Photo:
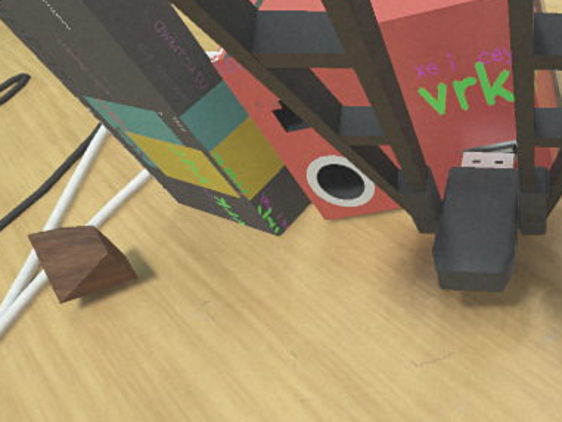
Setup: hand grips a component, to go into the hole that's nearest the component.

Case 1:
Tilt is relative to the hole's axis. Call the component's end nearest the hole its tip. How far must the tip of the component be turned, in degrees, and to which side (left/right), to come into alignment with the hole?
2 degrees, left

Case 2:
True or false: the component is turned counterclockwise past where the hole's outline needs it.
False

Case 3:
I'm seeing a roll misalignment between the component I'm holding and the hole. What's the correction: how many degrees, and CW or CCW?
13° CCW

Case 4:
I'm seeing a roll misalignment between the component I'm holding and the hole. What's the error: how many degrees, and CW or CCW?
13° CW

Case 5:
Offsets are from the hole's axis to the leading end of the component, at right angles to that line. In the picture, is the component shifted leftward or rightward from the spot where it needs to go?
It's shifted leftward.

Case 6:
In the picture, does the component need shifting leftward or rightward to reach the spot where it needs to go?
It needs shifting rightward.

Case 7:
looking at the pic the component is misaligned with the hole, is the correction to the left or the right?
to the right
